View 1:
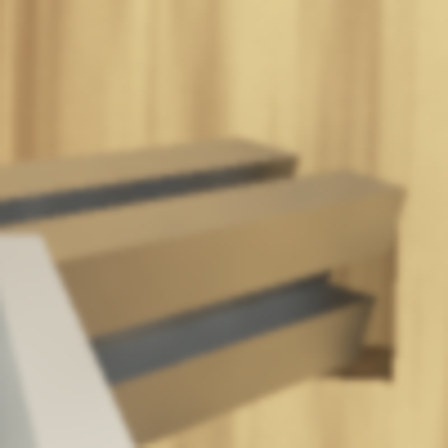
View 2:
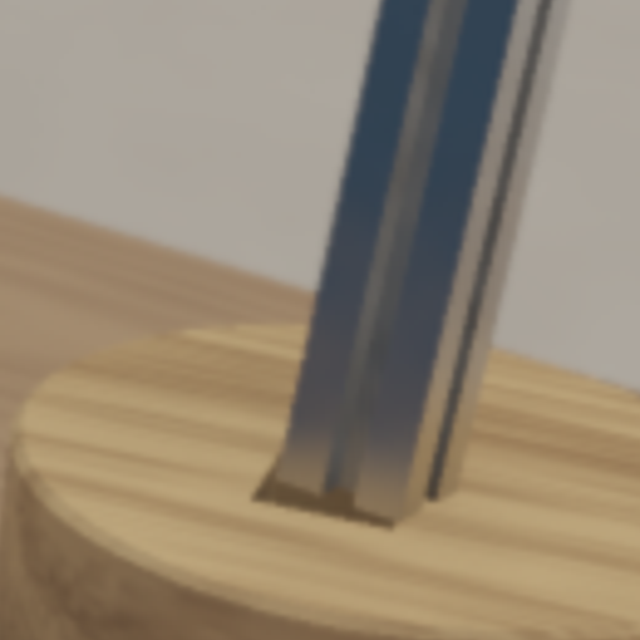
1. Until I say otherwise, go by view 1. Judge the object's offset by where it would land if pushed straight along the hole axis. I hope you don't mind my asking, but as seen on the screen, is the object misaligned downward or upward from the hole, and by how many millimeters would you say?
Upward, 3 mm

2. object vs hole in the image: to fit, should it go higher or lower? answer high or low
low

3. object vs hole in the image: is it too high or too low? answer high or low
high

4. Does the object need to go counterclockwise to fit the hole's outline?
Yes

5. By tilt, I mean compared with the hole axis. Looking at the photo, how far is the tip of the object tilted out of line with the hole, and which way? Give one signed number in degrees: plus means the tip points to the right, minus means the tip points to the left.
4°

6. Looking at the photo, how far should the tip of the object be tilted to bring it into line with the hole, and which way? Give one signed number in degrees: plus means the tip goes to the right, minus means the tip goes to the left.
-4°

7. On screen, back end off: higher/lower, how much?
Higher, 3°

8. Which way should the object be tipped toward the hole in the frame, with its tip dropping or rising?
rising

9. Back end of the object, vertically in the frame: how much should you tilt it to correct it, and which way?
3°, down
